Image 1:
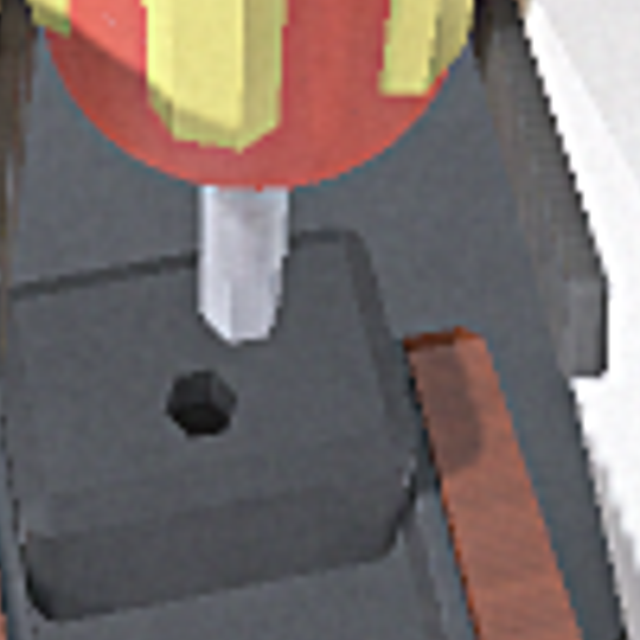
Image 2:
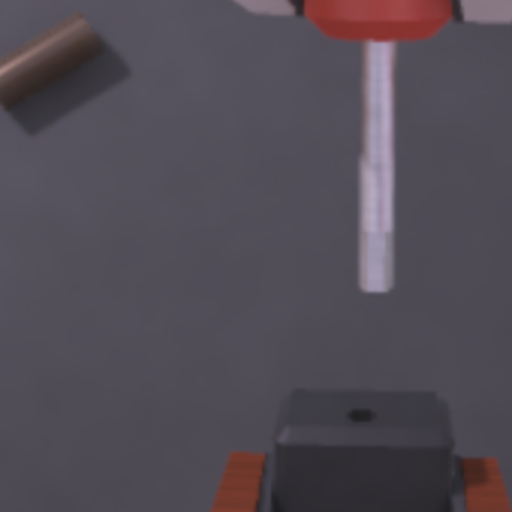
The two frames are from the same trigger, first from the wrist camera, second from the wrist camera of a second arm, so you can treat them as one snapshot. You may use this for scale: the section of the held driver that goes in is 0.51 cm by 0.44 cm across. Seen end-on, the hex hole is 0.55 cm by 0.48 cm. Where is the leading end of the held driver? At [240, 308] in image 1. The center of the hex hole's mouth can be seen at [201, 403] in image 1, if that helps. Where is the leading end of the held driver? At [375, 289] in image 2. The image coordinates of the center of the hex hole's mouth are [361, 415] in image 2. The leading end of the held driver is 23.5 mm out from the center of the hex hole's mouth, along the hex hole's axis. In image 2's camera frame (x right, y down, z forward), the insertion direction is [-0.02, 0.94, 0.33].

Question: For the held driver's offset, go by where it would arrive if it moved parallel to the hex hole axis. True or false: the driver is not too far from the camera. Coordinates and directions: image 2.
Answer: True
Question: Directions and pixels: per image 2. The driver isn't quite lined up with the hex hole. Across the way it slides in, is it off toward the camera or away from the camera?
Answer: toward
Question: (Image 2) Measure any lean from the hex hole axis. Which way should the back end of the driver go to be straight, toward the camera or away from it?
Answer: Away from the camera, by 2°.
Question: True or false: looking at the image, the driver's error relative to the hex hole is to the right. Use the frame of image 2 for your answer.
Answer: True
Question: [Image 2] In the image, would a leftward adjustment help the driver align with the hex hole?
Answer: Yes
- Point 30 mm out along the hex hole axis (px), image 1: [203, 223]
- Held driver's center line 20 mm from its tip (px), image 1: [244, 176]
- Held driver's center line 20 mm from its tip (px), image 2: [377, 164]
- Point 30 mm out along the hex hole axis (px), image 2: [365, 243]
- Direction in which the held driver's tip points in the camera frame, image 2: [-0.01, 0.94, 0.35]
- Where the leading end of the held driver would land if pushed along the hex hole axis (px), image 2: [372, 424]
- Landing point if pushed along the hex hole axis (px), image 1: [234, 441]
